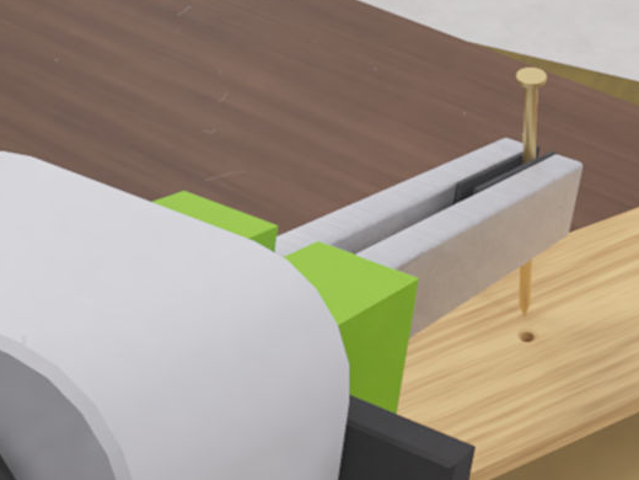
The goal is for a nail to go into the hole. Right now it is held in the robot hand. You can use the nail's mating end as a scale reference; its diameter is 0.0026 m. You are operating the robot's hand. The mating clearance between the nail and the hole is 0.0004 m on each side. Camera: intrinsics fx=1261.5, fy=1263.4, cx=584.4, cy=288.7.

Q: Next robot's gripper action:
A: Shift the nail 0.8 mm to the right and 6.2 mm nearer to the camera. Then push it straight in.
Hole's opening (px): (527, 335)
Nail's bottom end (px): (524, 316)
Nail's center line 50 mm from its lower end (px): (529, 135)
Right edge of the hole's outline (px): (534, 335)
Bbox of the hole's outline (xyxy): [519, 330, 534, 340]
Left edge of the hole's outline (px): (519, 335)
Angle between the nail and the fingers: 70 degrees
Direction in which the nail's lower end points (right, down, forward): [-0.05, 0.74, 0.67]
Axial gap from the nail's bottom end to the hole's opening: 0.2 mm
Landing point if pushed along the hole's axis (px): (524, 316)
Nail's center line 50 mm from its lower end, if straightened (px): (530, 135)
